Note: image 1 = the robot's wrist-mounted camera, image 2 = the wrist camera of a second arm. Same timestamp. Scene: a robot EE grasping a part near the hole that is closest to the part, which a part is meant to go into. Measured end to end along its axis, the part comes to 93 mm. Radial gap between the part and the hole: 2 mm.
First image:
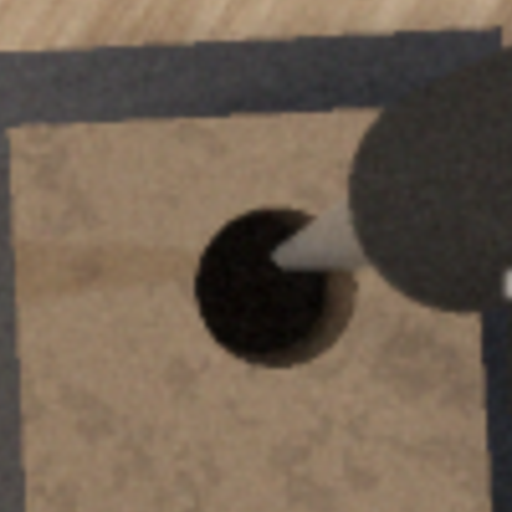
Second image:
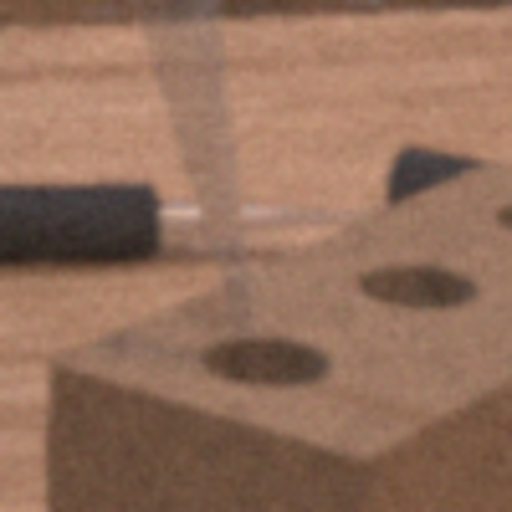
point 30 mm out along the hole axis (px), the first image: (296, 290)
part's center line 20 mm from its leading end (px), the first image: (366, 229)
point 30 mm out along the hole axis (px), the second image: (279, 58)
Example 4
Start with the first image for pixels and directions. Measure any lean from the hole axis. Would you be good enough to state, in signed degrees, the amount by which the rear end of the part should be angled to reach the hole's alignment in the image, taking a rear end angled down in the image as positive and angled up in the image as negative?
+5°
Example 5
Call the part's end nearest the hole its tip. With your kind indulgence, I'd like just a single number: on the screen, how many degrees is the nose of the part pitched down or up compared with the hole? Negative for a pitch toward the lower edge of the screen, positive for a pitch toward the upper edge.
-5°
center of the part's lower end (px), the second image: (248, 333)
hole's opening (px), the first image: (275, 287)
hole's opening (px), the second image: (266, 362)
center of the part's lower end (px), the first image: (284, 256)
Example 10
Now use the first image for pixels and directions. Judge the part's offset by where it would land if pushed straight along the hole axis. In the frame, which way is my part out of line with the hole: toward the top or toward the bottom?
top
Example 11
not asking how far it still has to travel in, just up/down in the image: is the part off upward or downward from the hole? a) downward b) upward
b
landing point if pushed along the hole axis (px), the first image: (282, 257)
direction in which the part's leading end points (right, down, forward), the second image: [0.14, 0.92, 0.38]
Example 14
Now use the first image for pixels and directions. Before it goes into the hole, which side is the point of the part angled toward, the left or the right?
It's angled toward the left.
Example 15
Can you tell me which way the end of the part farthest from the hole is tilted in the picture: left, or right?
Right
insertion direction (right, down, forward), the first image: [0.08, 0.06, 1.00]
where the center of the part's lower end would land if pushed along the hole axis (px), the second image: (246, 367)
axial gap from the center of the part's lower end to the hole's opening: 3.5 mm
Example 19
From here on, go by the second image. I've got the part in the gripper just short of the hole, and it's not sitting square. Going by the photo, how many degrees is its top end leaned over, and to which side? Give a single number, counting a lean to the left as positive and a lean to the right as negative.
14°
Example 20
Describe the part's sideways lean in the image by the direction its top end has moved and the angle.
Left, 14°
